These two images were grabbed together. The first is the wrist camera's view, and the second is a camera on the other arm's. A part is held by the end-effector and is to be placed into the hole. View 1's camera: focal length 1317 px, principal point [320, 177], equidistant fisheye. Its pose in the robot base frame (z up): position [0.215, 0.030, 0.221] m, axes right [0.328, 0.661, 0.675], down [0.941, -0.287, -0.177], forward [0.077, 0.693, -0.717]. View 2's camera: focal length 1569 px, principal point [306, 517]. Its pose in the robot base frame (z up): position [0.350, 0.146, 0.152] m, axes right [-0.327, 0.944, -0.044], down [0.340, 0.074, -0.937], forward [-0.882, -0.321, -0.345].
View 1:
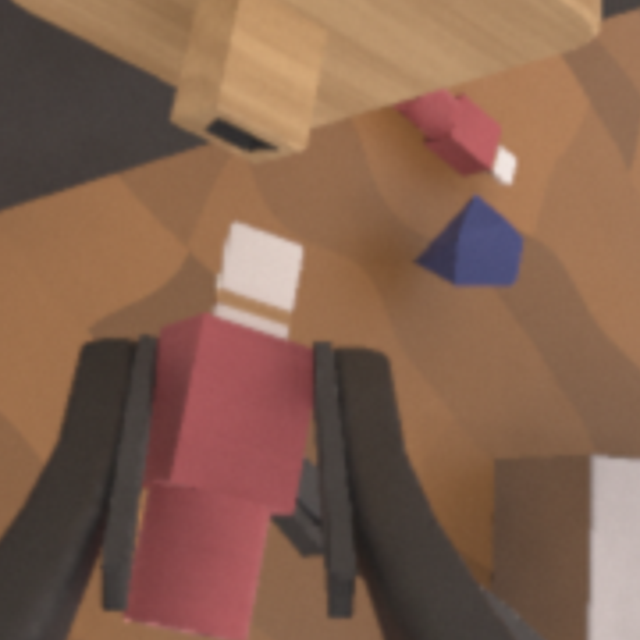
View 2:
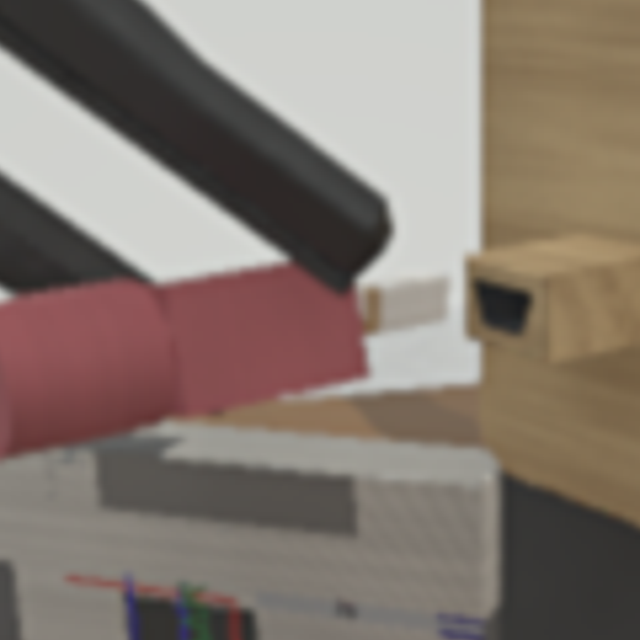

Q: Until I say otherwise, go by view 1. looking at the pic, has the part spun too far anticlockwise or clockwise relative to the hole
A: anticlockwise
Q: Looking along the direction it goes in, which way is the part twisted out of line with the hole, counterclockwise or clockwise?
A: It's twisted 11° counterclockwise out of line.
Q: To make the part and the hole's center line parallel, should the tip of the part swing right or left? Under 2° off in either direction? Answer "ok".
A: ok
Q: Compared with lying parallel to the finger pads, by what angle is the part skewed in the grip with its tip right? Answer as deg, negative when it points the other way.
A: 9
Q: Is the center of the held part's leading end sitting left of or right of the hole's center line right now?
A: right
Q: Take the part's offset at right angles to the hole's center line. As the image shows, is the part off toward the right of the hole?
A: Yes
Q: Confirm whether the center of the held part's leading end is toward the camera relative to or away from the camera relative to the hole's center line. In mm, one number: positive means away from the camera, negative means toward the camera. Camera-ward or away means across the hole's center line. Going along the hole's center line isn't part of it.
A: -0.7
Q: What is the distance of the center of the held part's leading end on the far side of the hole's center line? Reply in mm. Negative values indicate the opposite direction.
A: -0.7
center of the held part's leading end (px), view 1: [260, 238]
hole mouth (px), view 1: [237, 137]
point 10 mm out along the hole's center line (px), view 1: [219, 230]
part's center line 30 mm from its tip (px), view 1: [201, 542]
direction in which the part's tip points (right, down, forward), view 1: [0.17, -0.91, 0.37]
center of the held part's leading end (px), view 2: [425, 297]
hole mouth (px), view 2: [502, 308]
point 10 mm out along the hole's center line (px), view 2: [408, 326]
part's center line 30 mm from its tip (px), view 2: [88, 363]
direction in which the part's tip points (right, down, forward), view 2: [0.85, -0.23, 0.48]
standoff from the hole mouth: 10.3 mm
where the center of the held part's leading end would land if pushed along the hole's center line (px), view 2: [523, 279]
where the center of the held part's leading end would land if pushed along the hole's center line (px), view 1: [278, 142]
